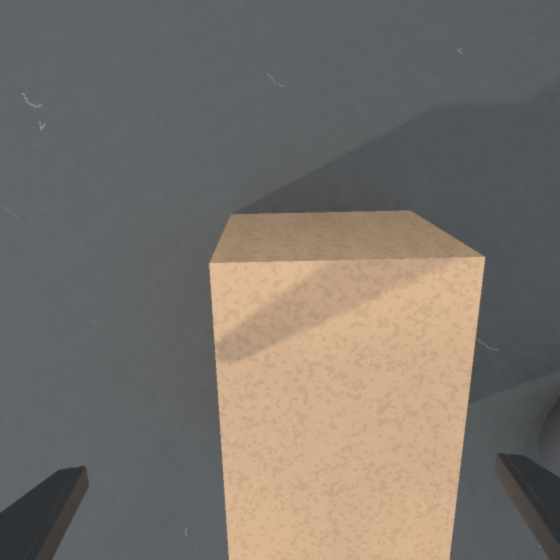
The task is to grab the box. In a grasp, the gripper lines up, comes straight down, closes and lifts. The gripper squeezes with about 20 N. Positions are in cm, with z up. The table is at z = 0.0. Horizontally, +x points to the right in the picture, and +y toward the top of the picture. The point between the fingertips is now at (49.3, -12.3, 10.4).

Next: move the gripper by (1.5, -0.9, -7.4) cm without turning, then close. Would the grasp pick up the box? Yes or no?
Yes

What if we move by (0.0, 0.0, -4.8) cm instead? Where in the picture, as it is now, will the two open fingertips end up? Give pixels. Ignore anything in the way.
(139, 376) and (431, 367)

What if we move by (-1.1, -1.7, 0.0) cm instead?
(52, 532) and (442, 519)
